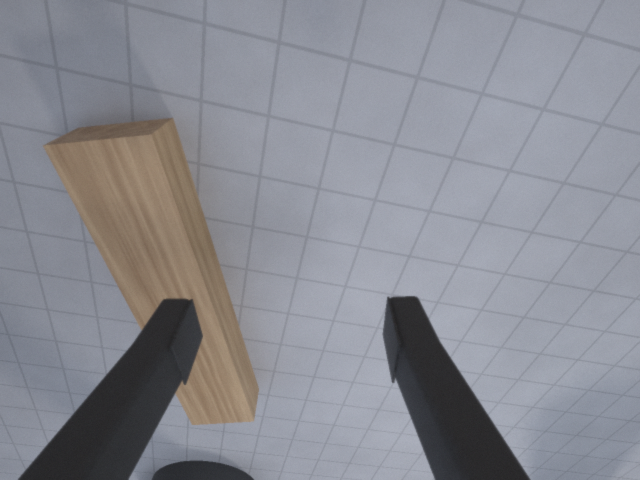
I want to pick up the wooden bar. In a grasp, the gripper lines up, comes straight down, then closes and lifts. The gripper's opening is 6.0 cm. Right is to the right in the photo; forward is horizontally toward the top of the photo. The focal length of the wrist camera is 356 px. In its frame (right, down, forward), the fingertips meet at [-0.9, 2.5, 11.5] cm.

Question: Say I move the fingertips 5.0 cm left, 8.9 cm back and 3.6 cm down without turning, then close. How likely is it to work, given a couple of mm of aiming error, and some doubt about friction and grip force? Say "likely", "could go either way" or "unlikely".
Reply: could go either way
